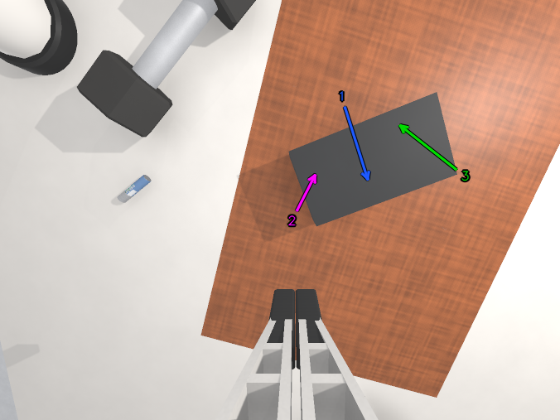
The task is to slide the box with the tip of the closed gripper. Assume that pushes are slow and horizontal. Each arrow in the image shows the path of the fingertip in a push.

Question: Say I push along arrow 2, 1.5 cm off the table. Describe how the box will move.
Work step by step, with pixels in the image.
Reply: The push goes from [297, 210] to [315, 175].
In the image, it goes mostly up.
The center of mass is at [365, 165].
The push's line passes left of the center of mass.
Pushing up, left of the center of mass, turns it clockwise.
Answer: It slides, and turns clockwise by about 15° (seen from above).
